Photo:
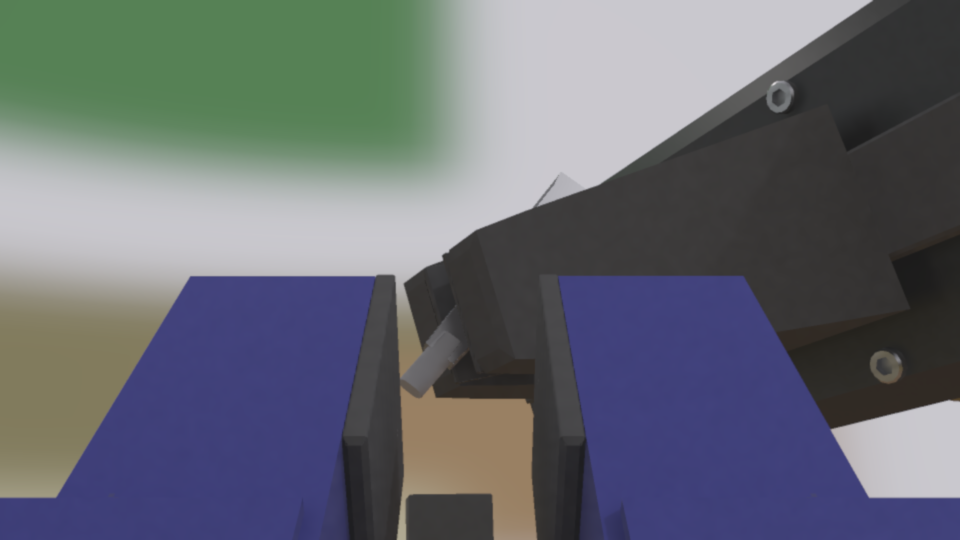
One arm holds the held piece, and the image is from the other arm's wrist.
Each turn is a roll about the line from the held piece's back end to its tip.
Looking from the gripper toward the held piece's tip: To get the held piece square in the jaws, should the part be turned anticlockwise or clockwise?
Anticlockwise

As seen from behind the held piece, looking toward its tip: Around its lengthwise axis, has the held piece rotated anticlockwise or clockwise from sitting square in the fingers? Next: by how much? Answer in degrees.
19 deg clockwise

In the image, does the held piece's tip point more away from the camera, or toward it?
Toward

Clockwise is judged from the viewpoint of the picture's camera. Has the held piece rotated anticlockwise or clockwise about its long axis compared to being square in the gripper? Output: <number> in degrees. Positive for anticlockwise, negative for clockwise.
19

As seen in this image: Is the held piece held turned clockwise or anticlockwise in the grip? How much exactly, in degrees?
19 deg anticlockwise
